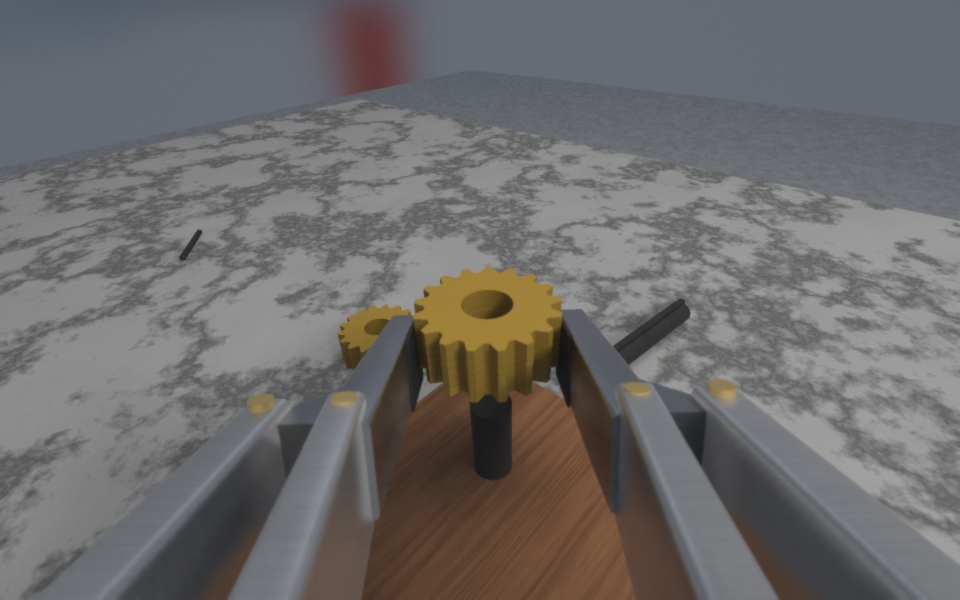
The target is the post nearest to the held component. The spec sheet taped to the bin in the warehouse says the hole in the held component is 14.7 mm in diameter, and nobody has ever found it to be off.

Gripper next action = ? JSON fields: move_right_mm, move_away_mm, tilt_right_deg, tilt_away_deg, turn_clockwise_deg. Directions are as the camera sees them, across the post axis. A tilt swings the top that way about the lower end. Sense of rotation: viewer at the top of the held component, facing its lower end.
{"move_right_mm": 0.0, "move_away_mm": 0.0, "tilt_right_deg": 0, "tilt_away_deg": 0, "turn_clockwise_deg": 0}
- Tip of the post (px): [490, 403]
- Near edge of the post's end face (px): [491, 419]
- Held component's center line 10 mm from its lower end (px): [488, 325]
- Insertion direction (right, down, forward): [0.04, 0.83, 0.55]
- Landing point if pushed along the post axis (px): [490, 403]
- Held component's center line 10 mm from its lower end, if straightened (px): [487, 325]
